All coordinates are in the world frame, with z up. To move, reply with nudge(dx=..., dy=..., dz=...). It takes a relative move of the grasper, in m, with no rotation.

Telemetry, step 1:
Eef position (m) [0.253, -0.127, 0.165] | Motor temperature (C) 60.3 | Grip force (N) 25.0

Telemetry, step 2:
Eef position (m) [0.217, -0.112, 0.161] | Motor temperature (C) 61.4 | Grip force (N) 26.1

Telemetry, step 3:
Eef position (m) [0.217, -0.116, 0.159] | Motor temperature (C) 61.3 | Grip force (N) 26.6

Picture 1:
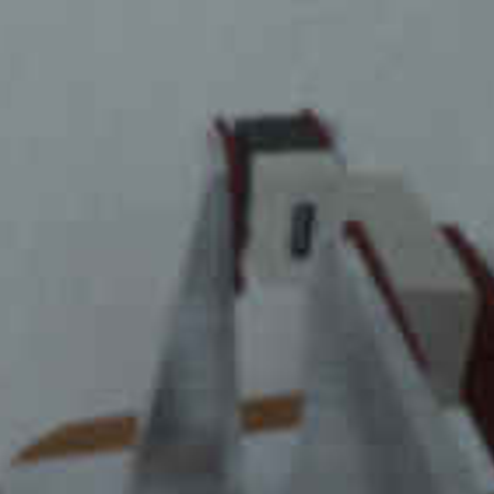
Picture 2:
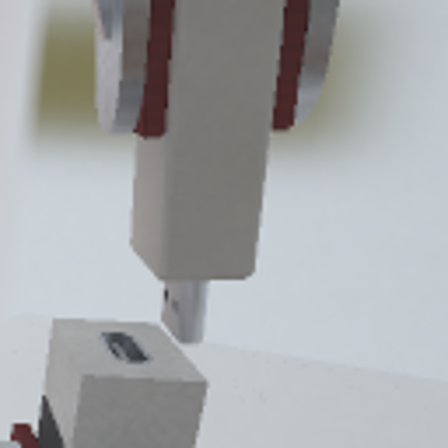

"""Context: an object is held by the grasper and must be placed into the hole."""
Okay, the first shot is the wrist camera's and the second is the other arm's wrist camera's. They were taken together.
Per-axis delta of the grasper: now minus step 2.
[0.000, -0.004, -0.002]
